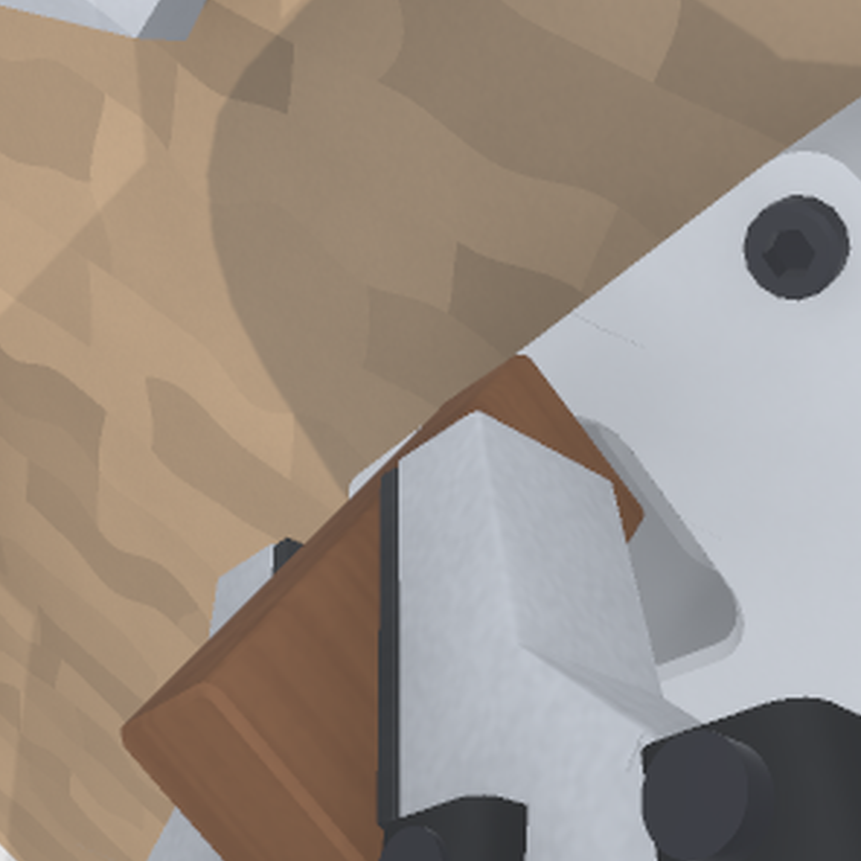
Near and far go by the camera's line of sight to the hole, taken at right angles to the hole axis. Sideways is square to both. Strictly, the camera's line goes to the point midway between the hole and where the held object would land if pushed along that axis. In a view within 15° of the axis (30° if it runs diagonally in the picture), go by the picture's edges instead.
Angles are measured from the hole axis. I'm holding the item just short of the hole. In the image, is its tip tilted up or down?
Up

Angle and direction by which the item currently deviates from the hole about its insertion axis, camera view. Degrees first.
3° clockwise

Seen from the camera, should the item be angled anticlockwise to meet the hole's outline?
Yes

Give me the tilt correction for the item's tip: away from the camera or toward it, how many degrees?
Toward the camera, 8°

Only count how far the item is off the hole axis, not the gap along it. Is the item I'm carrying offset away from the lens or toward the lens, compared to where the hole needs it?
It's offset toward the lens.

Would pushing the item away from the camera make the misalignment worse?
No

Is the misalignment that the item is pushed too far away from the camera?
No

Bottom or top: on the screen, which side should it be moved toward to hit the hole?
bottom
